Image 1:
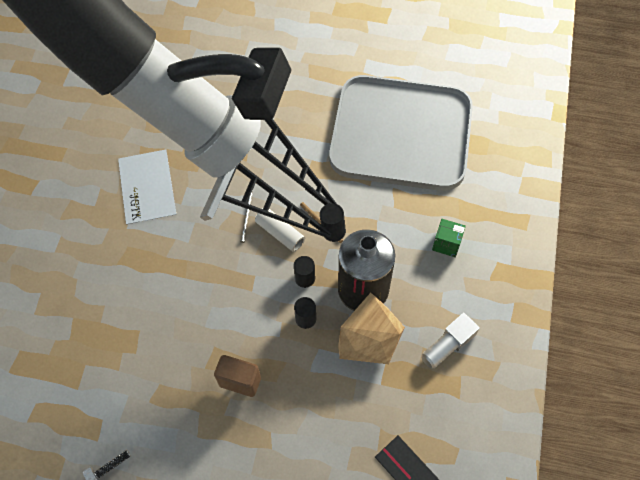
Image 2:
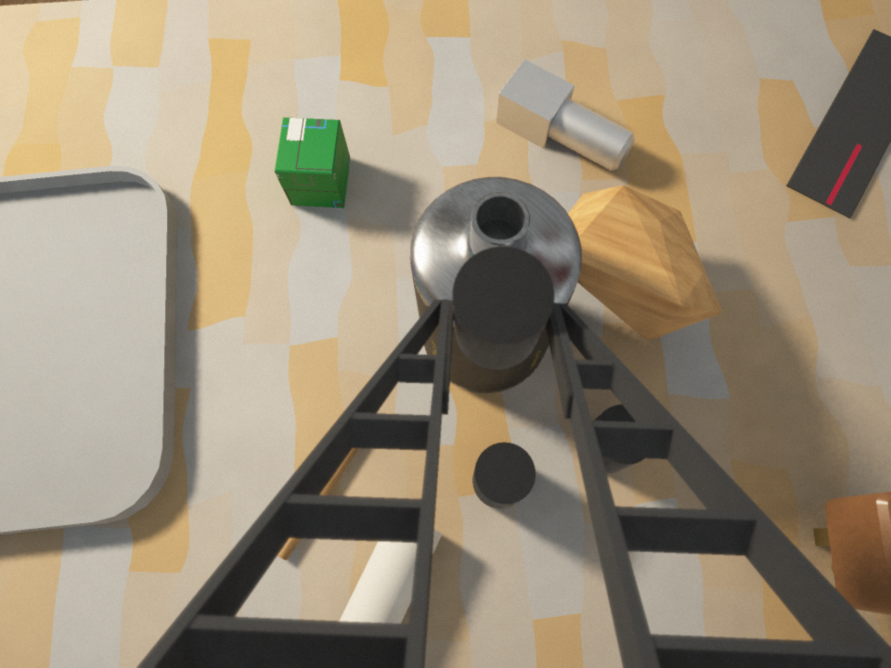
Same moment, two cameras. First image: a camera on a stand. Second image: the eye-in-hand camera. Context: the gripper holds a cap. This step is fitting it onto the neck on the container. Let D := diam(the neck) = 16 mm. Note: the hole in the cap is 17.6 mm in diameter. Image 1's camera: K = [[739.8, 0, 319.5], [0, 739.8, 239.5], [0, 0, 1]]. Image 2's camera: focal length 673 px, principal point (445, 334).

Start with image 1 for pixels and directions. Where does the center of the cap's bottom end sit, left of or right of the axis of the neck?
Left
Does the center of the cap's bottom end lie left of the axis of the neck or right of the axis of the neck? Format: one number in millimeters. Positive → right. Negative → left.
-31.1
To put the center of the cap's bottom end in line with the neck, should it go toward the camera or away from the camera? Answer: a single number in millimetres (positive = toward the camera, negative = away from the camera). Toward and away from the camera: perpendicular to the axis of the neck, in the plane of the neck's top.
8.4
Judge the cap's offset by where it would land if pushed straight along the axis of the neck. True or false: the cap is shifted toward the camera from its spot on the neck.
False
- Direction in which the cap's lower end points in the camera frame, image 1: [0.09, 0.49, 0.87]
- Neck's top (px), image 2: (500, 217)
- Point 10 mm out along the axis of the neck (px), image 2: (502, 199)
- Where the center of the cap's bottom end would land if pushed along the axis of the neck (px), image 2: (496, 331)
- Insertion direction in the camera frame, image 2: [0.02, 0.30, 0.95]
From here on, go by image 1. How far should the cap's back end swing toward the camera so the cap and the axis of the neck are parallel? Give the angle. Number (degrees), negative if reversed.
2
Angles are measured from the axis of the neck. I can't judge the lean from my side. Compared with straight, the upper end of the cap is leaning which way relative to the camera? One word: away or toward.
away
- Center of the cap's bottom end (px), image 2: (496, 328)
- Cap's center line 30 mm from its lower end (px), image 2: (502, 296)
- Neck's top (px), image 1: (368, 243)
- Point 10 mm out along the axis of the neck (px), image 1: (368, 238)
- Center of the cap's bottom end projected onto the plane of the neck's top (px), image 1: (334, 232)
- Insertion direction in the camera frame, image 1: [0.01, 0.46, 0.89]
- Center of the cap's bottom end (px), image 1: (334, 231)
